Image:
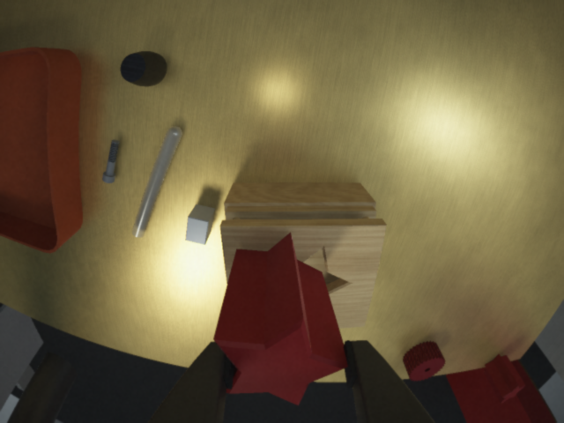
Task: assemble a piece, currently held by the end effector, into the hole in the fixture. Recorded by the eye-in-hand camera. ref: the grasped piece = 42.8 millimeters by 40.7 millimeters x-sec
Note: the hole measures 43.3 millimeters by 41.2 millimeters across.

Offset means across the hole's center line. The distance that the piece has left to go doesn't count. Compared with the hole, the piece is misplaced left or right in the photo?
Left

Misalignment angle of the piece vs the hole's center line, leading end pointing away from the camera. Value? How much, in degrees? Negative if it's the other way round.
+6

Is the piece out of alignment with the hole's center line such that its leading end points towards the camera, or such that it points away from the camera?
Away

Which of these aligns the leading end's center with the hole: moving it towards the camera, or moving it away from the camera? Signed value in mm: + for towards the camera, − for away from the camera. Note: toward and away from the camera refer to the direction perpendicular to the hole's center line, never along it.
-11.4

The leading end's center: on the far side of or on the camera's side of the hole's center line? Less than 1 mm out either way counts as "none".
Camera's side

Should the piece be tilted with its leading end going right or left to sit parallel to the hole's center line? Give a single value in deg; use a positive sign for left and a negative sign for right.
-1

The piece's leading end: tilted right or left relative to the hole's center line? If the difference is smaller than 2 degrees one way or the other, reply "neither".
neither

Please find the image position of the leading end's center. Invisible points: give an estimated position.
(275, 271)

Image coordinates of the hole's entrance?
(306, 284)

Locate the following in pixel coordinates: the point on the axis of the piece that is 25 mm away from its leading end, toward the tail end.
(276, 301)

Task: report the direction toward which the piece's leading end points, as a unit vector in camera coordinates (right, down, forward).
[-0.03, -0.31, 0.95]

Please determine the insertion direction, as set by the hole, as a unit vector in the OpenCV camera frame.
[-0.01, -0.41, 0.91]

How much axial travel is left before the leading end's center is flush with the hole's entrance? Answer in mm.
2.3 mm

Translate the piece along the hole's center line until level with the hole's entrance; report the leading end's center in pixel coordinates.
(275, 268)

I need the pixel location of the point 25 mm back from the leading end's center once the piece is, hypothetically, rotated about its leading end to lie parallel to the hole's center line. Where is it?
(275, 306)
